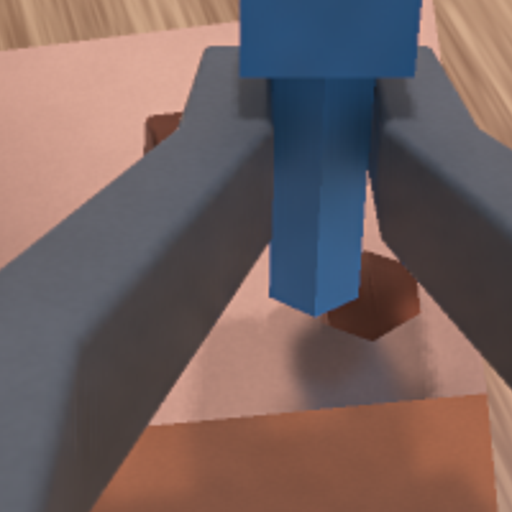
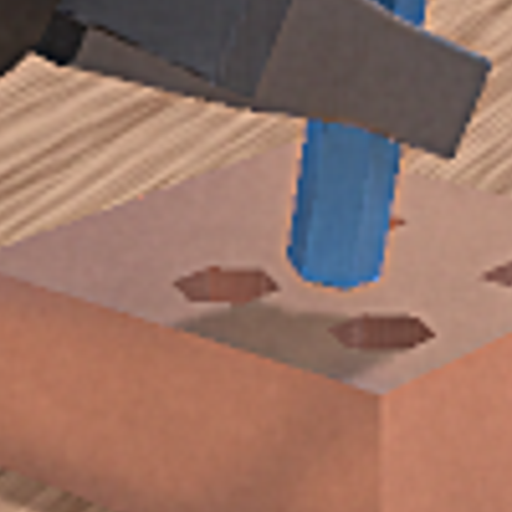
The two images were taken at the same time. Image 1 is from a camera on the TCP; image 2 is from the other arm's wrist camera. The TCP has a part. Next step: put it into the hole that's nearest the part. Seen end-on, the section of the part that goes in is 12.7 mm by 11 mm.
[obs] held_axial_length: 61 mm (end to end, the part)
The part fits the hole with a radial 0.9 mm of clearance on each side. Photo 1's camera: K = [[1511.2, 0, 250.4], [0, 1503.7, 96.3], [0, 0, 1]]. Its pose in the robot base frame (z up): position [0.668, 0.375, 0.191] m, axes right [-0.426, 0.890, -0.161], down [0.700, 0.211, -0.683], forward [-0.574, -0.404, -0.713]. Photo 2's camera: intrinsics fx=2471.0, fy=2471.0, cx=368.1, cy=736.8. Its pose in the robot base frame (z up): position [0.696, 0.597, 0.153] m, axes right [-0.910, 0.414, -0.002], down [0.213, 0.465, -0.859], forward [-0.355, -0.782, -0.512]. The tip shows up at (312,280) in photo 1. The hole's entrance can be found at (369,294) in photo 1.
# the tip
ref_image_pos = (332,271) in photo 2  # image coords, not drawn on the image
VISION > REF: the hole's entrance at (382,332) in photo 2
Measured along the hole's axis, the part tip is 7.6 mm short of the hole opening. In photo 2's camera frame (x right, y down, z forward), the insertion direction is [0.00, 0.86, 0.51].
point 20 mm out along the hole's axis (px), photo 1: (351,197)
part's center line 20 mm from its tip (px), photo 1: (317,171)
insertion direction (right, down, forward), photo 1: [0.16, 0.68, 0.71]
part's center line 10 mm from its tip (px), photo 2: (343,201)
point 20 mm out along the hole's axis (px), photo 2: (382,186)
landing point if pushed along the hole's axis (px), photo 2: (333,326)
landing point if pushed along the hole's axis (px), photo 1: (320,315)

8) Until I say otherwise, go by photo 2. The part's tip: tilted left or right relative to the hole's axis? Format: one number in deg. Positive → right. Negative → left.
-9.0

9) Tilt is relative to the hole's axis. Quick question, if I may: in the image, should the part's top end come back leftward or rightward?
It should come back 9.0° leftward.

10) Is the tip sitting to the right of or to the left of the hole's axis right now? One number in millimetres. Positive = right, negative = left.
-7

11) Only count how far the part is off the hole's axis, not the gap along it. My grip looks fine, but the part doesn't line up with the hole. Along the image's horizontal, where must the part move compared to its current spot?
To the right of it.
